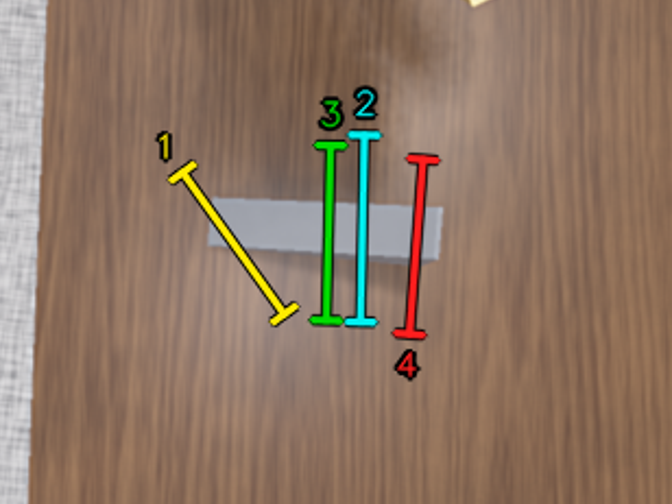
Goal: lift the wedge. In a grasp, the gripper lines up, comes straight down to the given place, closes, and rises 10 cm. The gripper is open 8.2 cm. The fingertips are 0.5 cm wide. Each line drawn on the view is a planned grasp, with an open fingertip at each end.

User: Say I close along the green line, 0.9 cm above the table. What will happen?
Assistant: It's held firmly, and lifts cleanly.
